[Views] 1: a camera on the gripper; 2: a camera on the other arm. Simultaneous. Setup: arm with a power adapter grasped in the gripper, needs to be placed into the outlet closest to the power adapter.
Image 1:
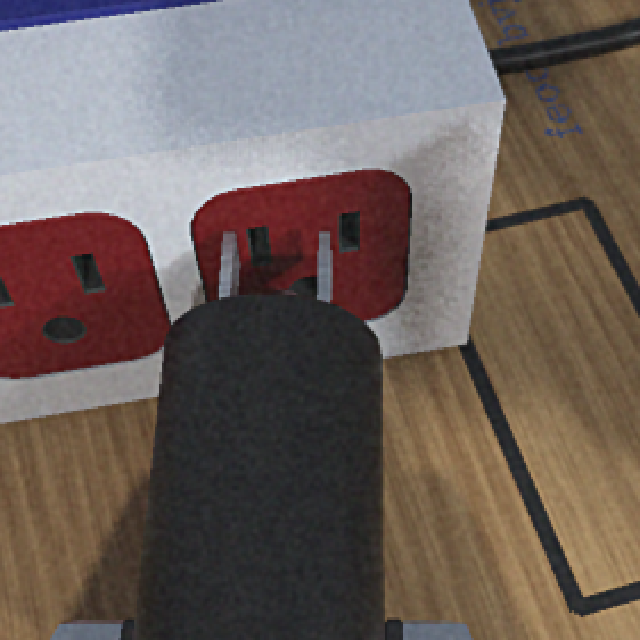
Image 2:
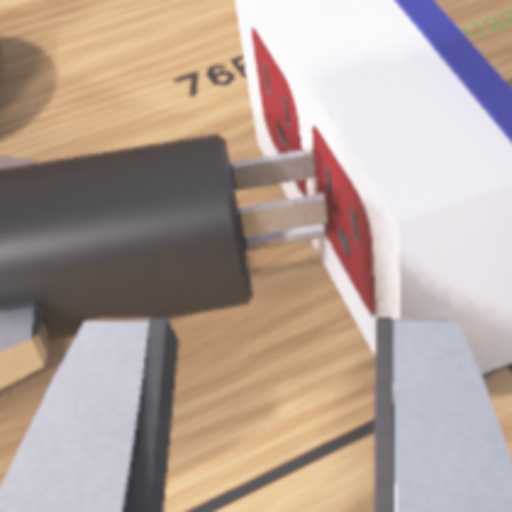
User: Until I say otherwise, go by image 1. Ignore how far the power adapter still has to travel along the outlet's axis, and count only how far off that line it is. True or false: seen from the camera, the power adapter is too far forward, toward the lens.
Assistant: True

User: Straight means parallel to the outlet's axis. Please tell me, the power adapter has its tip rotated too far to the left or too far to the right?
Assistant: Too far to the right.

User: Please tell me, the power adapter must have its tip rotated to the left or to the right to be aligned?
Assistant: To the left.

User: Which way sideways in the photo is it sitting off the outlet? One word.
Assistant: left

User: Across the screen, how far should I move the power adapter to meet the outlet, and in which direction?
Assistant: 4 mm to the right

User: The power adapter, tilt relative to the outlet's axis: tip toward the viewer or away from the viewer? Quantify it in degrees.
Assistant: 1° away
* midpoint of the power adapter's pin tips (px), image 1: (281, 271)
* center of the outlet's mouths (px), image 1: (306, 264)
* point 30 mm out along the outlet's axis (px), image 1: (346, 439)
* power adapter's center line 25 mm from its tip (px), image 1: (274, 423)
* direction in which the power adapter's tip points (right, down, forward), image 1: [0.00, -0.90, 0.43]
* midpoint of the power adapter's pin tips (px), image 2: (322, 204)
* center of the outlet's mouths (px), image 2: (342, 221)
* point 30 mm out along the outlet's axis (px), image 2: (193, 271)
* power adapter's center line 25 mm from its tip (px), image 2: (193, 226)
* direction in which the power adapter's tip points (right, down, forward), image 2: [0.98, -0.17, 0.12]
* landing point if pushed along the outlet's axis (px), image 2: (334, 200)
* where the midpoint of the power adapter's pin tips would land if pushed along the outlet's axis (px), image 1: (278, 257)

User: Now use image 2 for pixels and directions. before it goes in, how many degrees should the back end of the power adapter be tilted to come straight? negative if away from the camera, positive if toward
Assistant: +8°

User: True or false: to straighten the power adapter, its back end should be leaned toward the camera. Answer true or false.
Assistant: true

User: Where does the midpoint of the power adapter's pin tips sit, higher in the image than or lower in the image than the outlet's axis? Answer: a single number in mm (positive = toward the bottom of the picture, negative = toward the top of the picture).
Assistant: -4
